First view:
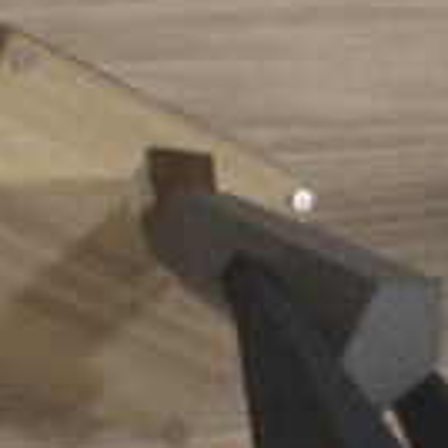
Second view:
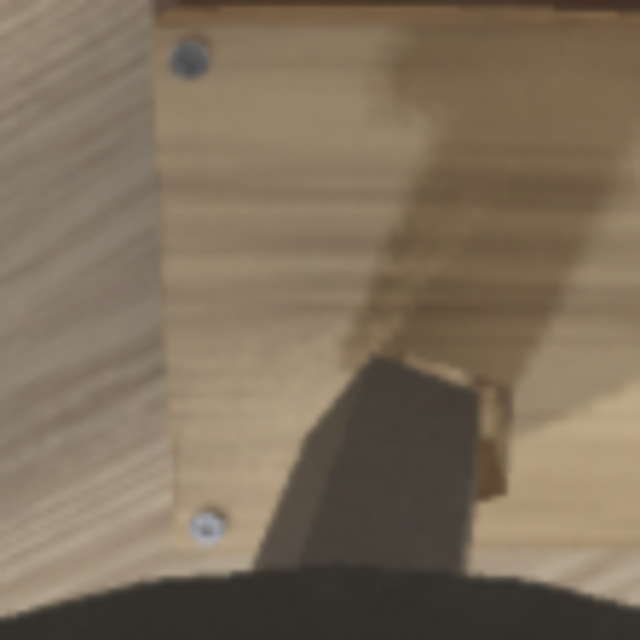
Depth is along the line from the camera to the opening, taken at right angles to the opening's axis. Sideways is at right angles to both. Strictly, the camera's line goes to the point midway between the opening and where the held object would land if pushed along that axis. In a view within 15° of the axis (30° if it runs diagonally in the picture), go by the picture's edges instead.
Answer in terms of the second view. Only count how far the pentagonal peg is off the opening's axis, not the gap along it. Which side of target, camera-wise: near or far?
Near.
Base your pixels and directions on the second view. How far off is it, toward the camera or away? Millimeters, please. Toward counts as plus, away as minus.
+6.7 mm
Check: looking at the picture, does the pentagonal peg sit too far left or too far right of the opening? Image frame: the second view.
Too far left
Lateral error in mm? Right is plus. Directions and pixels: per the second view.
-4.2 mm
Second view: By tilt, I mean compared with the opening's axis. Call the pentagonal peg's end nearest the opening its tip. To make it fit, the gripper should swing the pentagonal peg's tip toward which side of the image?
Left
